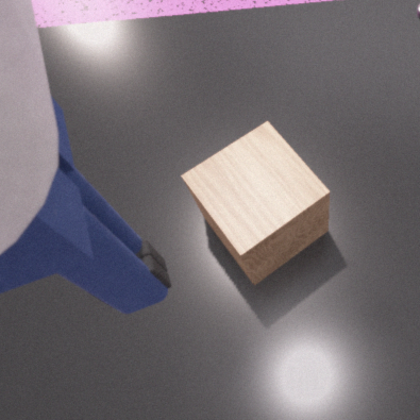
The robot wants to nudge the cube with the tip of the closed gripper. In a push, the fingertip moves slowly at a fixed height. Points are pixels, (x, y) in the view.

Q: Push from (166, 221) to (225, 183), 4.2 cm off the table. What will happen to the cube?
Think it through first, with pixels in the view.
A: In the view, it goes mostly right.
The center of mass is at (260, 205). Projected to the push's height, it's at (257, 193).
The push's line passes above the center of mass.
Pushing right, above the center of mass, turns it clockwise.
Answer: It slides, and turns clockwise by about 25° (seen from above).
